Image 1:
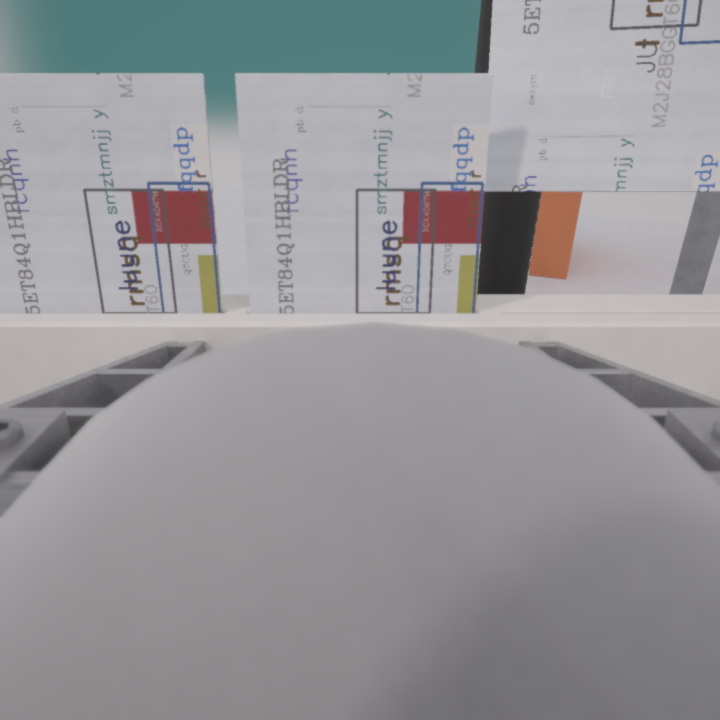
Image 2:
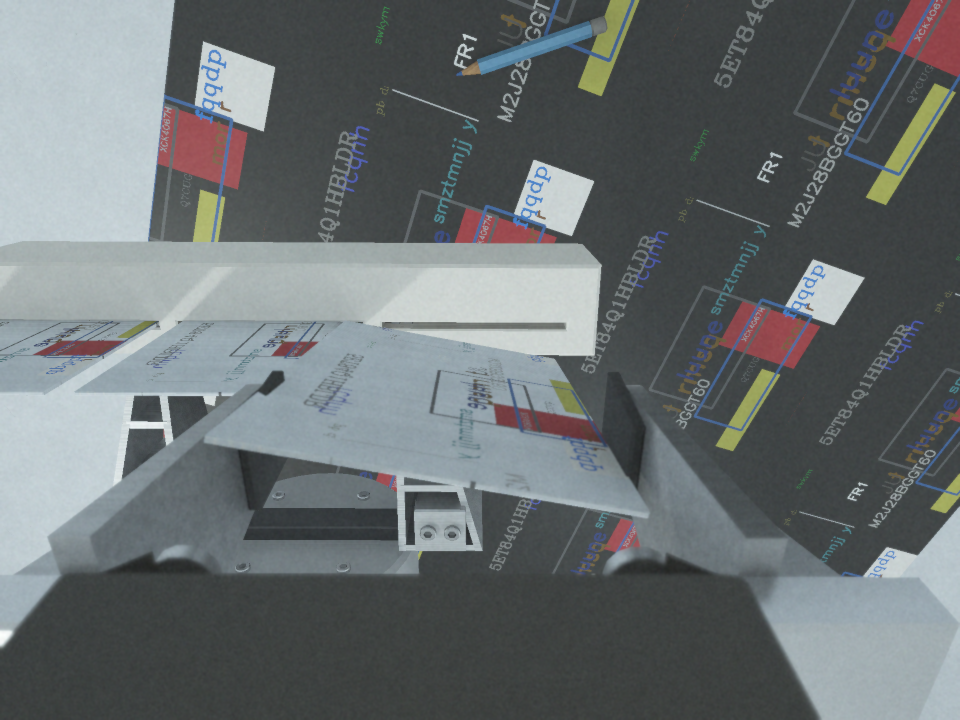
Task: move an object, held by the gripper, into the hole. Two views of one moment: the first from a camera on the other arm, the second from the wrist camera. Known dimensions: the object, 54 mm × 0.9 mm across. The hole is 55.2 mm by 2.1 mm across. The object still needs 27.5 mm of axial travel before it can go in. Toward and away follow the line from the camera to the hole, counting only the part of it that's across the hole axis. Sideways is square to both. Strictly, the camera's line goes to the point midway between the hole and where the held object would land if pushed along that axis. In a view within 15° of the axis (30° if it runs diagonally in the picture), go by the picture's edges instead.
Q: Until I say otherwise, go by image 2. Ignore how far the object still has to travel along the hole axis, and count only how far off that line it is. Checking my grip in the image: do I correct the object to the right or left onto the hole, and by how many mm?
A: Right, 6.2 mm
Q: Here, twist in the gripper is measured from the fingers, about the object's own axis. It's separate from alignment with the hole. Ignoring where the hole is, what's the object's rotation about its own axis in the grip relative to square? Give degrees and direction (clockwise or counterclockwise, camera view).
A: 10° clockwise
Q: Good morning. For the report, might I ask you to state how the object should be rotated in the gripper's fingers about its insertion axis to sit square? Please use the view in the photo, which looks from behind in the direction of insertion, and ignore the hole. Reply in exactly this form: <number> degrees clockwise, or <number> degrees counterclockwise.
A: 10 degrees counterclockwise
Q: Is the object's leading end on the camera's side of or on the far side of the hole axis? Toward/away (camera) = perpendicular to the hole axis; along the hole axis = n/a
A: camera's side
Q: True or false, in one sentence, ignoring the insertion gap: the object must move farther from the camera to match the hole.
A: True, it must move farther from the camera.
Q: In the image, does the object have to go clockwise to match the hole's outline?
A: No.
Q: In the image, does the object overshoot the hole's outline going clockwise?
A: Yes.
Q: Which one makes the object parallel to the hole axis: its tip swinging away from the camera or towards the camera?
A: towards
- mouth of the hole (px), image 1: (615, 311)
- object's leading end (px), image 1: (600, 191)
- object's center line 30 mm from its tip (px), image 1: (615, 49)
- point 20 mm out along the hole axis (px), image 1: (629, 227)
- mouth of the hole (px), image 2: (474, 326)
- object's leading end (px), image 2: (450, 341)
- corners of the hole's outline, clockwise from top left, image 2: (382, 322), (565, 323), (565, 329), (382, 329)
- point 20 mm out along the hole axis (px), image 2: (473, 348)
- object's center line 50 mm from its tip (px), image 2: (442, 395)
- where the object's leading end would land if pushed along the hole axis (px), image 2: (454, 311)
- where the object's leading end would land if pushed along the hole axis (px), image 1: (584, 306)
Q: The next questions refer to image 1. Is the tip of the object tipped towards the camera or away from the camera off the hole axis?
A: towards
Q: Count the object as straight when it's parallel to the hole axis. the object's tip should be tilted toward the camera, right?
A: no
